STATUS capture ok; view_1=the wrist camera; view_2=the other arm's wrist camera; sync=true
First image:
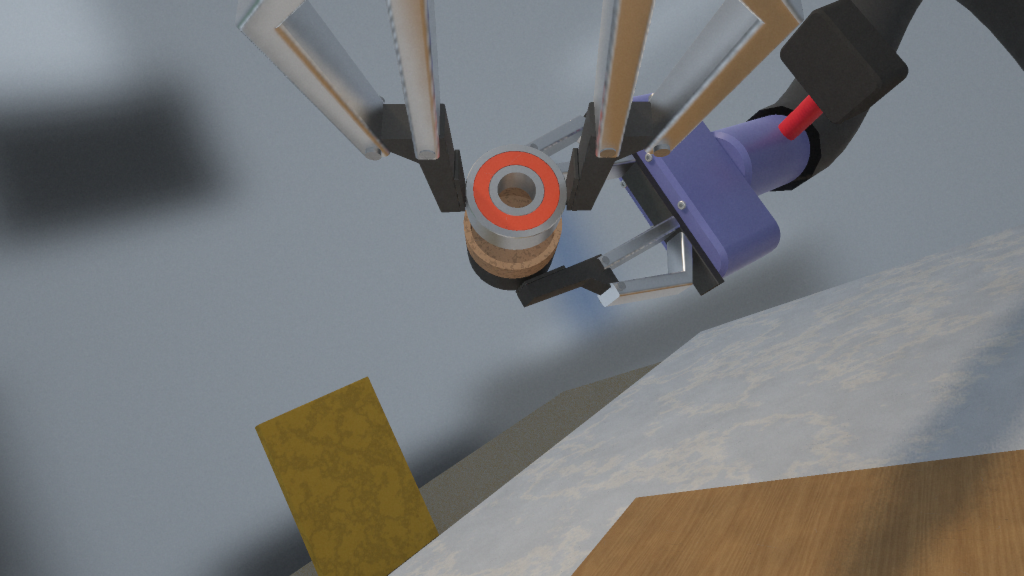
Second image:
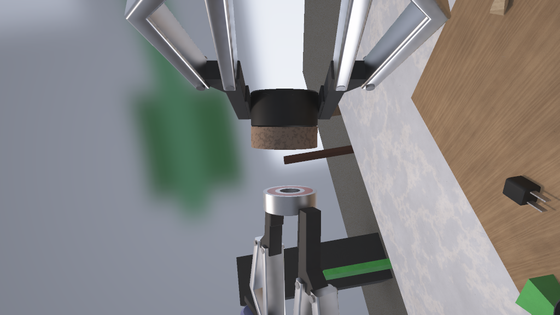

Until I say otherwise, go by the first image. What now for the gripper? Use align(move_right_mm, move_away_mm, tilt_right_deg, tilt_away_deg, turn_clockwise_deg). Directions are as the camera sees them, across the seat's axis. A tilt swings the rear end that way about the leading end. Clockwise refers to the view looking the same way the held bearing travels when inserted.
align(0.2, 5.0, -2, 0, 0)
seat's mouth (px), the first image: (513, 222)
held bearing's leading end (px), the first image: (514, 204)
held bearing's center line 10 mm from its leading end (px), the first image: (516, 192)
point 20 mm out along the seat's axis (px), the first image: (514, 203)
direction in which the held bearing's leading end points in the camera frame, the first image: [-0.07, 0.26, 0.96]
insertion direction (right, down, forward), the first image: [-0.03, 0.26, 0.96]
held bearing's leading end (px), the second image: (289, 190)
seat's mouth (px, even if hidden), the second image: (284, 146)
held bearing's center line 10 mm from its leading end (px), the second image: (290, 205)
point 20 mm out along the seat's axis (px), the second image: (284, 176)
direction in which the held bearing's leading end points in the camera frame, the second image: [-0.02, -1.00, -0.09]
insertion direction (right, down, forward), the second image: [0.00, -0.99, -0.13]
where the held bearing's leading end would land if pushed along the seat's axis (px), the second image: (290, 146)
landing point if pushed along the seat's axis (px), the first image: (511, 233)
